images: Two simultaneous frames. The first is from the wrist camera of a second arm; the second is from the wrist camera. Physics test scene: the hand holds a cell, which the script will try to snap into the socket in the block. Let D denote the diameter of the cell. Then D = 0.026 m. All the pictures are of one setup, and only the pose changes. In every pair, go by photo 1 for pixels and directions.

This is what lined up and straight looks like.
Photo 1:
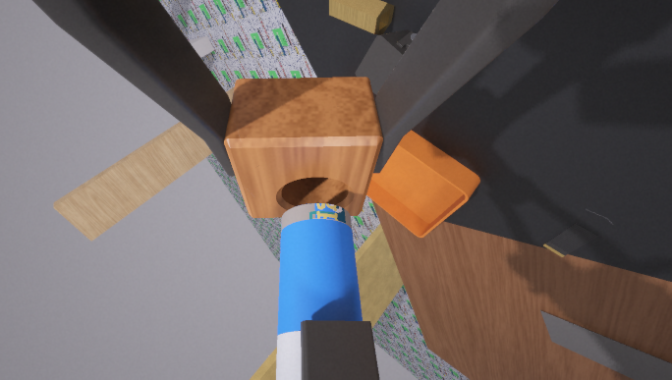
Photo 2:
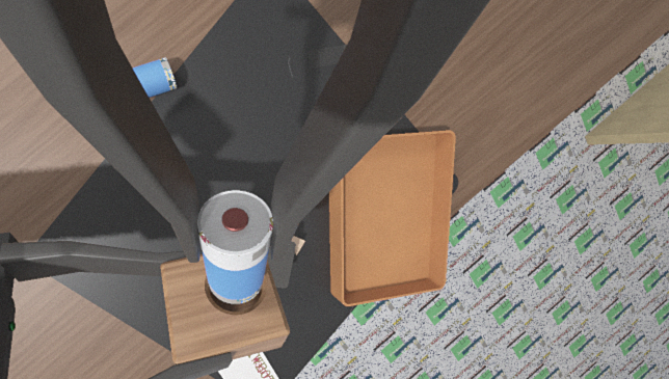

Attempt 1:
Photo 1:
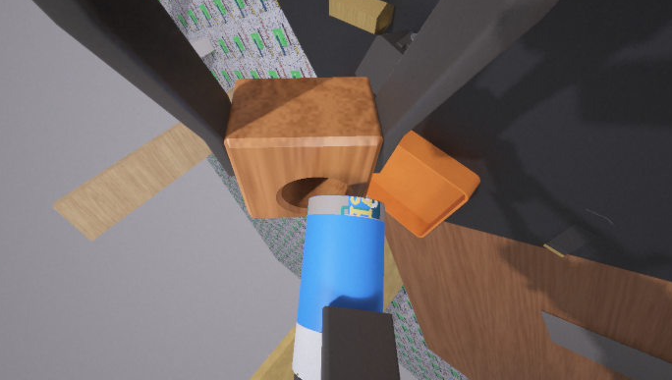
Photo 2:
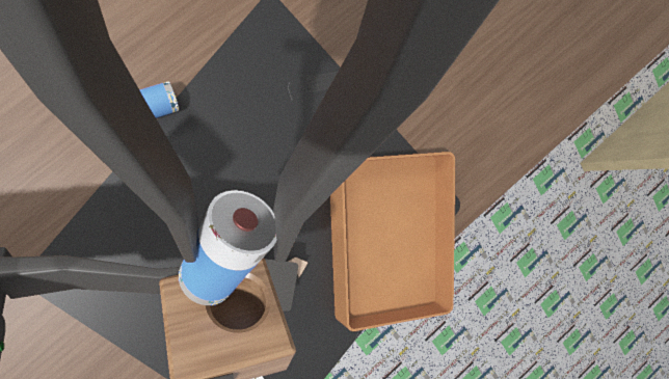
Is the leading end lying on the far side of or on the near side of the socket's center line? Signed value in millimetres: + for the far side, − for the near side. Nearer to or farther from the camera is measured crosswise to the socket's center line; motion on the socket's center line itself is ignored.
-11.5
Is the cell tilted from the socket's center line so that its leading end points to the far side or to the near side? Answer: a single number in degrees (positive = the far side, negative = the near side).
-18
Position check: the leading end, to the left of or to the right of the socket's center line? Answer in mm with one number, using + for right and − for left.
11.4
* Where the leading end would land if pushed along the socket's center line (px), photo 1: (343, 180)

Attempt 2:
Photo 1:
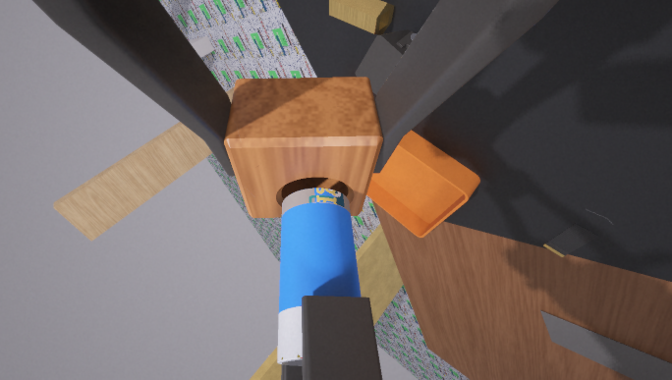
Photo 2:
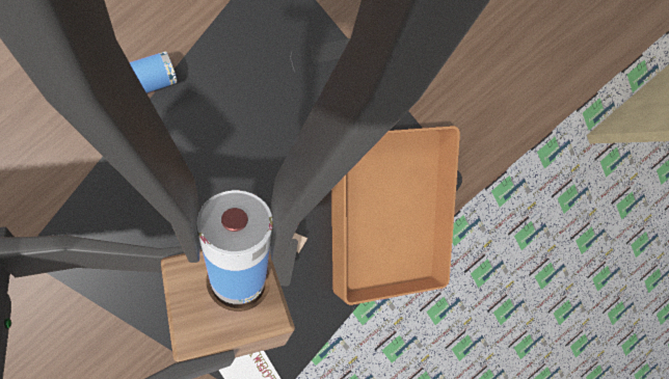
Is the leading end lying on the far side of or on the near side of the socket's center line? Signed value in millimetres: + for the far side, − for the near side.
-0.2
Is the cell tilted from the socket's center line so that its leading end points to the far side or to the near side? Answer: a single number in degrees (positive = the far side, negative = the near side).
1
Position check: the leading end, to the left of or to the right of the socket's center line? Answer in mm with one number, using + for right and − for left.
0.1
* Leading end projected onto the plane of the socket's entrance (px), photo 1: (315, 197)

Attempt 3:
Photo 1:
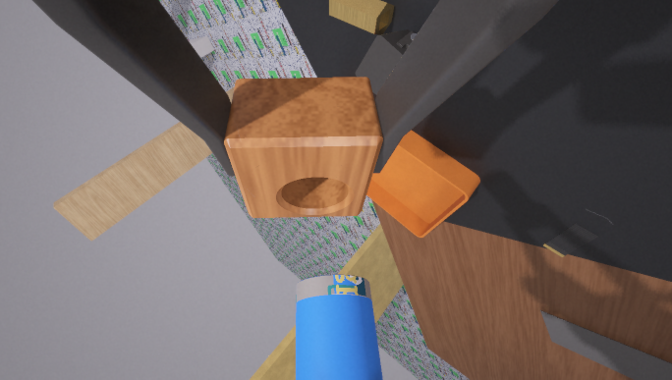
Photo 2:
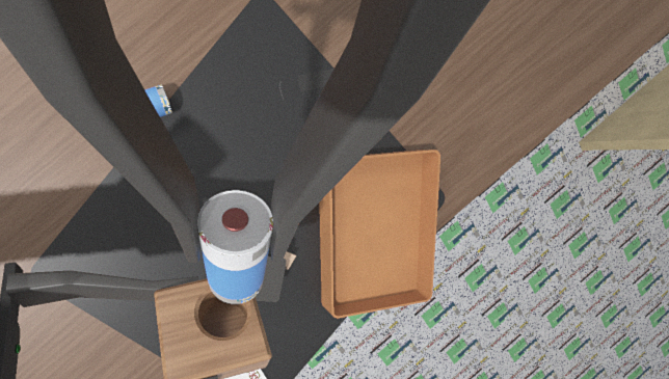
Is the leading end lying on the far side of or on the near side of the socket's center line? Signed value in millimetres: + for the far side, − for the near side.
8.7
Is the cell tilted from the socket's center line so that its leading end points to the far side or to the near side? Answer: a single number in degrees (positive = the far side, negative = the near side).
0
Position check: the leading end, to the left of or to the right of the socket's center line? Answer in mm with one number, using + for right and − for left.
4.8
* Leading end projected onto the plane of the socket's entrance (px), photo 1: (327, 207)

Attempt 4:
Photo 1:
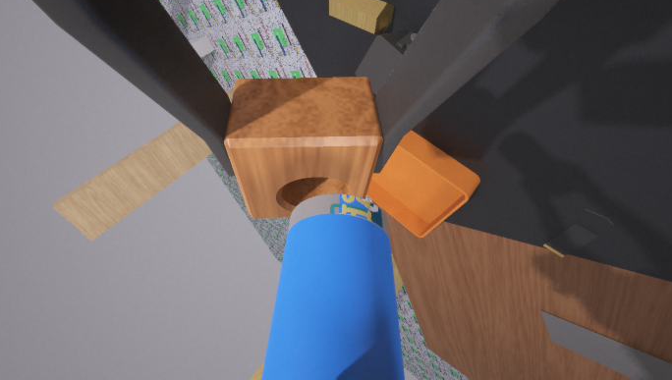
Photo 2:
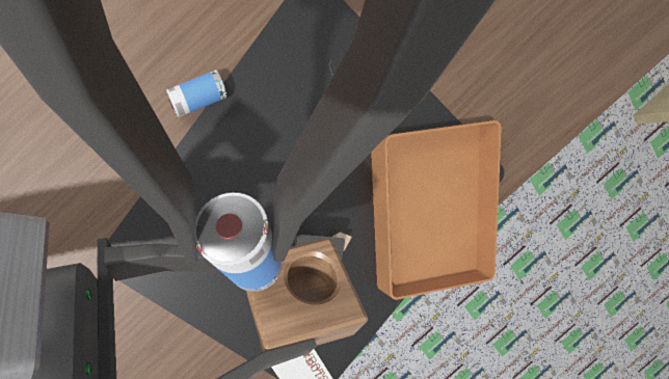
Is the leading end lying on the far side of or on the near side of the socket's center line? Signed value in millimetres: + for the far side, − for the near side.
-29.8
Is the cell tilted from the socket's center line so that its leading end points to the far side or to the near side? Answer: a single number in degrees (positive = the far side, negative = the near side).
11
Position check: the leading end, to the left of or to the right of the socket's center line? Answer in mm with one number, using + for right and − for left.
6.9
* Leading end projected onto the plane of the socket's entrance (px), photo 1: (331, 151)

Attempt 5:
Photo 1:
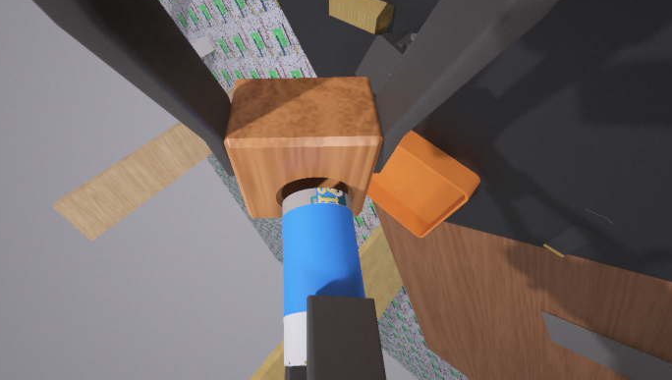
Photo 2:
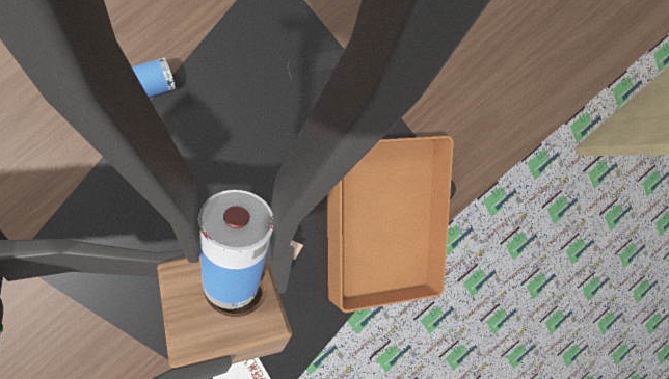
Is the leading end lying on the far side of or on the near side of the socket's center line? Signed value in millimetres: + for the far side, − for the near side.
-2.4
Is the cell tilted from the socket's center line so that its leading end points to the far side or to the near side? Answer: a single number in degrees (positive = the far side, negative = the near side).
-3
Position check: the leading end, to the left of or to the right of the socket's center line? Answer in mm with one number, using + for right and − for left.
0.4
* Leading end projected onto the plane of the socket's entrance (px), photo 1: (316, 195)
